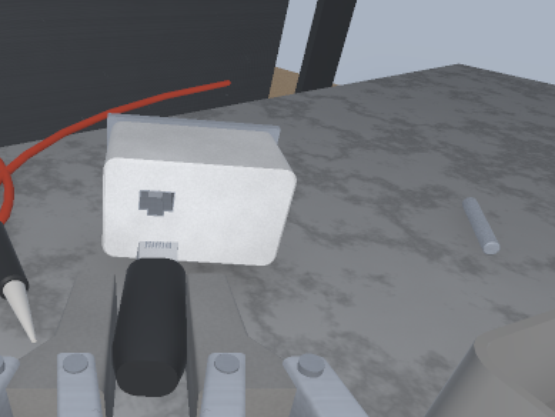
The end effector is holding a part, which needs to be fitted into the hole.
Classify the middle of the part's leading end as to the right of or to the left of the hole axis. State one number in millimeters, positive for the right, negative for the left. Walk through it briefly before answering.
Tip at (158, 250), hole at (156, 200)
Gap along the axis ≈ 38.8 mm
Pushed straight in, it lands at (157, 194)
Its miss has a component of 0.7 px to the right
Scale that way ≈ 2.72 px/mm
Offset = 0.7 / 2.72 = 0.3 mm
So: 0.3
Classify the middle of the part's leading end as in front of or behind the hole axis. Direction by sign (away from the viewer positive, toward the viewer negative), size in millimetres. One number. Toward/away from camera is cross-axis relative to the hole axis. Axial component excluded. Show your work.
Tip at (158, 250), hole at (156, 200)
Gap along the axis ≈ 38.8 mm
Pushed straight in, it lands at (157, 194)
Its miss has a component of 6.9 px toward the viewer
Scale that way ≈ 2.5 px/mm
Offset = 6.9 / 2.5 = 2.8 mm
So: -2.8
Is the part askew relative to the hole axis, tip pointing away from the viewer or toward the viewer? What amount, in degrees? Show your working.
If it were straight, the part would be seen about 32° from end-on
It's seen about 29° from end-on
Its back end leans 32 - 29 = 3° toward the viewer, so its tip points away from the viewer
So: away, 3°
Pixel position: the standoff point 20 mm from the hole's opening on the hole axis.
(157, 227)
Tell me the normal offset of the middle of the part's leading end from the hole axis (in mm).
2.8 mm
